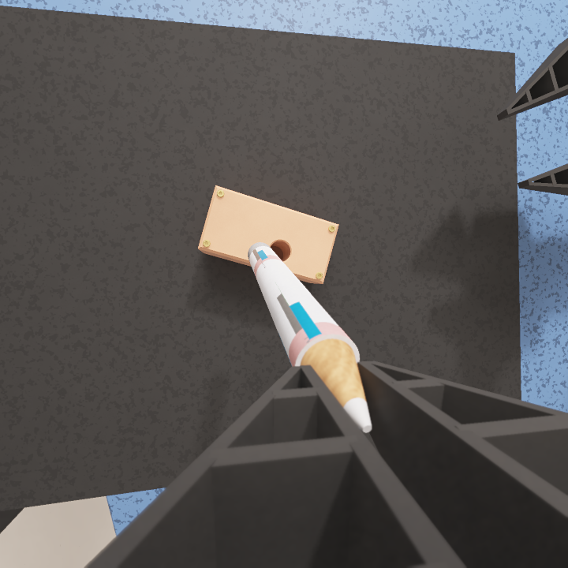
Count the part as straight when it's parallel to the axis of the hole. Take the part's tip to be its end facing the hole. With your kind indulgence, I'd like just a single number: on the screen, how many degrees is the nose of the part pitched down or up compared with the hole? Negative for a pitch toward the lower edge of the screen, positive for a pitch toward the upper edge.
+16°
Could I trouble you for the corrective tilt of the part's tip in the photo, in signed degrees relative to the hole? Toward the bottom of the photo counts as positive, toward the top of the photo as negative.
+16°
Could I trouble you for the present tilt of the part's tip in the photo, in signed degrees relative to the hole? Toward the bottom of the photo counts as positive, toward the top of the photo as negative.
-16°
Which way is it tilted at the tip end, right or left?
left
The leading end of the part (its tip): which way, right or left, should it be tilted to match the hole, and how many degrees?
Right, 3°
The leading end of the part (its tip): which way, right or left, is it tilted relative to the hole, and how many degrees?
Left, 3°
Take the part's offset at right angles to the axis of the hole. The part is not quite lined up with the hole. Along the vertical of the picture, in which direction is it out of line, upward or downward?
Downward
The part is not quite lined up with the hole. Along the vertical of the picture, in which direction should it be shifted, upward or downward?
Upward
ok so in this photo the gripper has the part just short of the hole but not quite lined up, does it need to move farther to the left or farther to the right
farther to the right
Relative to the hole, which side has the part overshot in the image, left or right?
Left
